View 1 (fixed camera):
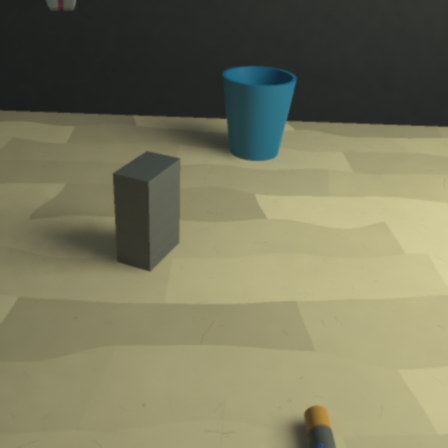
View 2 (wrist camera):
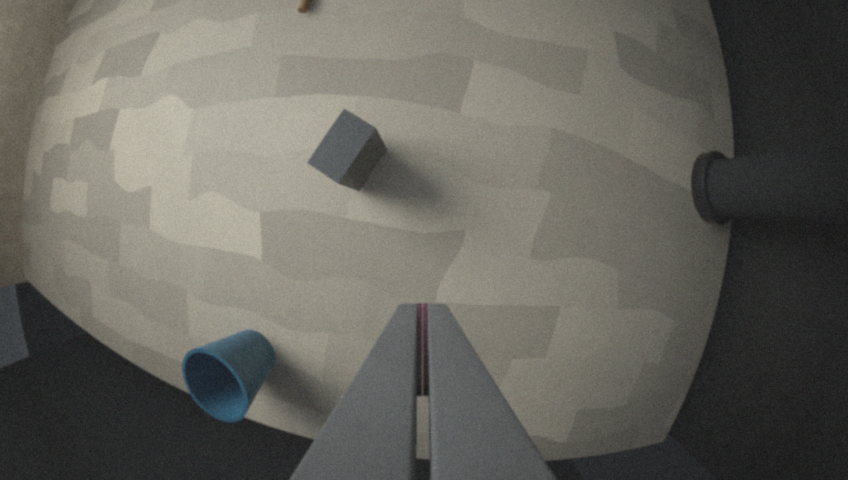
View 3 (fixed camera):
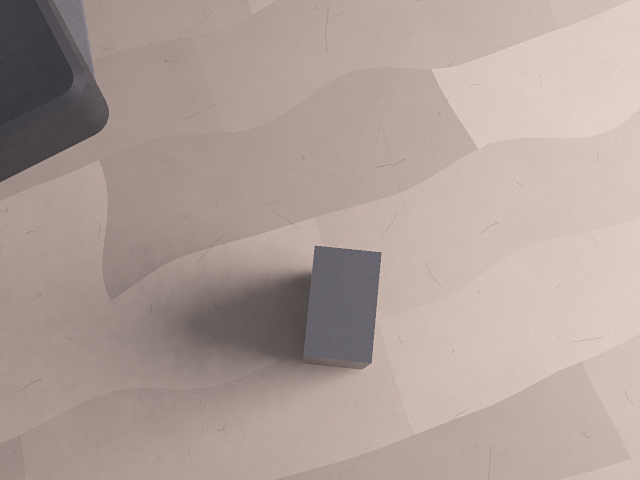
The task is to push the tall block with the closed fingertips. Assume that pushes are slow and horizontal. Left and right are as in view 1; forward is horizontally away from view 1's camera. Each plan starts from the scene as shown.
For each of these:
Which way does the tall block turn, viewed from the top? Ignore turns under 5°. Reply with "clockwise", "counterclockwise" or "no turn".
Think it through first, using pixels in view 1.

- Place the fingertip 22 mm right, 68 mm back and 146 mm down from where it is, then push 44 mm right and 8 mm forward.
Center of mass: [148, 210]
Path: [87, 239] to [149, 236]
Looking along the push, its line passes 9 mm left of the center of mass.
Pushing on the left turns it clockwise.
Answer: clockwise

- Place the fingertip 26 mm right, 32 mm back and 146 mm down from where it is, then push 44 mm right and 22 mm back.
Center of mass: [148, 210]
Path: [101, 215] to [154, 231]
Looking along the push, its line passes 15 mm left of the center of mass.
Pushing on the left turns it clockwise.
Answer: clockwise
